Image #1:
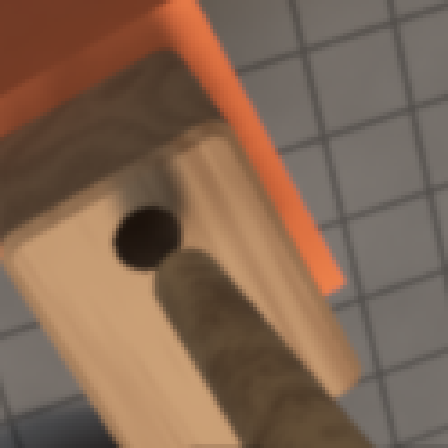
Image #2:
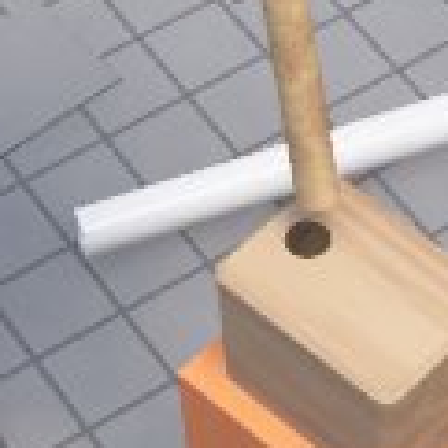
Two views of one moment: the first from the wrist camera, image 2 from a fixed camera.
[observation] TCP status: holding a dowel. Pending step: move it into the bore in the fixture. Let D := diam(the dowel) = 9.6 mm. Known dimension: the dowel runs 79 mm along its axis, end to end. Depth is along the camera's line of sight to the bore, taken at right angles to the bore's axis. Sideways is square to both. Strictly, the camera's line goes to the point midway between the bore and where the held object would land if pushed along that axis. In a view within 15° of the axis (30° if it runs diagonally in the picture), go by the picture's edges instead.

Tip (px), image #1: [188, 283]
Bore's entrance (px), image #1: [148, 239]
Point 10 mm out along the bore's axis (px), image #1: [161, 271]
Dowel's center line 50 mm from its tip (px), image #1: [289, 425]
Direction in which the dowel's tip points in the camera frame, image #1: [-0.18, -0.06, 0.98]
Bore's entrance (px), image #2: [308, 239]
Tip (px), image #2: [318, 195]
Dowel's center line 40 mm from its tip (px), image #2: [292, 44]
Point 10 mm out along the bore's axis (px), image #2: [305, 209]
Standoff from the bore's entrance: 13.7 mm
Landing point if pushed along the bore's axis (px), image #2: [321, 236]
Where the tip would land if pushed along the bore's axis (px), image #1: [168, 238]
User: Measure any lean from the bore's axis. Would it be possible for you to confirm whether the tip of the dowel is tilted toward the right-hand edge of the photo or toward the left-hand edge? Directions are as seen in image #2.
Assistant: It is tilted toward the right-hand edge.
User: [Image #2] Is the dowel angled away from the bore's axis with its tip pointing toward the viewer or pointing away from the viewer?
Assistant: Toward
